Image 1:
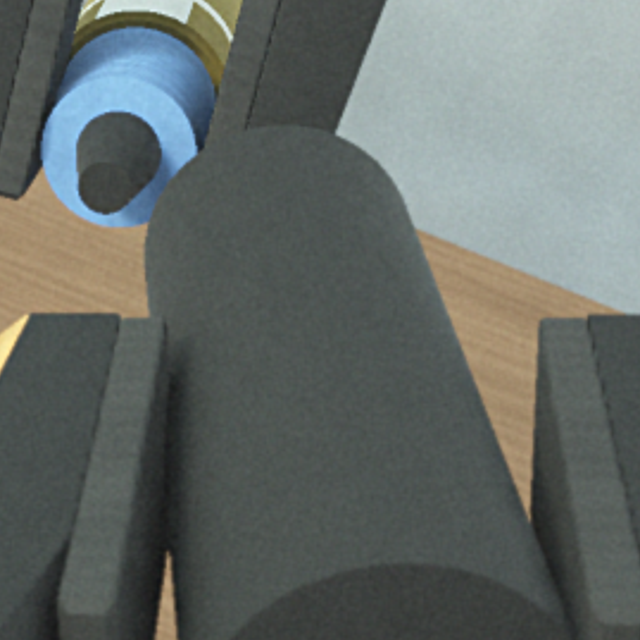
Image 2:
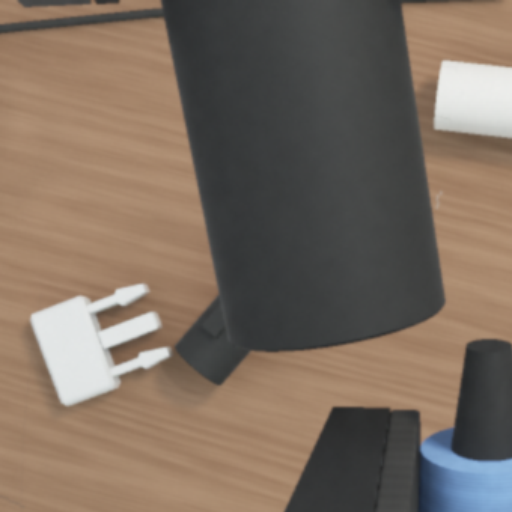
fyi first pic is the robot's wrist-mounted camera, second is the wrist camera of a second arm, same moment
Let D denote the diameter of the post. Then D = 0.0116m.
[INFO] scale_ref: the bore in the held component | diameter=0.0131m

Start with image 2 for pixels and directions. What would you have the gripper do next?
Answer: Tilt the held component's rear end 8.1° right and 3.5° toward the camera, pivoting on its leading end. Move the held component 11.5 mm right and 1.2 mm toward the camera. Then slide it straight on.
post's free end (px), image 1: [104, 188]
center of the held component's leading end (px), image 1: [277, 250]
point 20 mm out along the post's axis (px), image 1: [63, 293]
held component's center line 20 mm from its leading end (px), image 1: [311, 397]
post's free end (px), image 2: [489, 345]
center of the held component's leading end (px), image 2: [337, 321]
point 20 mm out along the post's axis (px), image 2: [492, 70]
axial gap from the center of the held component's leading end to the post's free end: 1.7 mm
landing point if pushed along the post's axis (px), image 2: [337, 342]
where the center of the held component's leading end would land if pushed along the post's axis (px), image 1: [278, 242]
